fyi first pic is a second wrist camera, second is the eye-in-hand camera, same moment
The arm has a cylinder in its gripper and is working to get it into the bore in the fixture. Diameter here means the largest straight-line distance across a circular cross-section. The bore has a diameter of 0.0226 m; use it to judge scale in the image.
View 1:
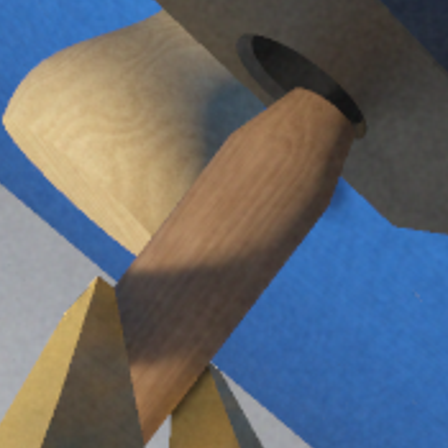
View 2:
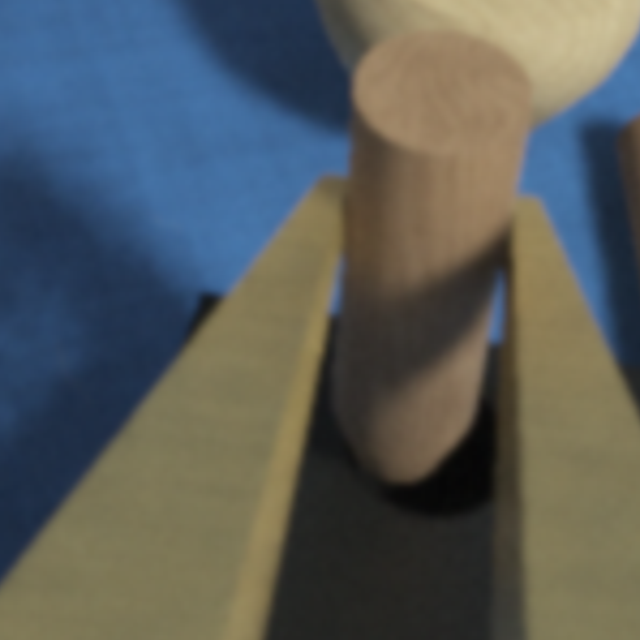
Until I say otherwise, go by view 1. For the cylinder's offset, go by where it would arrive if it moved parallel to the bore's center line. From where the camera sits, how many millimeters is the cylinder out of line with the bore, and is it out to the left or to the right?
5 mm, to the right

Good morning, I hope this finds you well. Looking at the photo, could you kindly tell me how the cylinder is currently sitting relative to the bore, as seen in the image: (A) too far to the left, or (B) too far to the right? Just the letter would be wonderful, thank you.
B

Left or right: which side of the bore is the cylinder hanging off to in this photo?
right
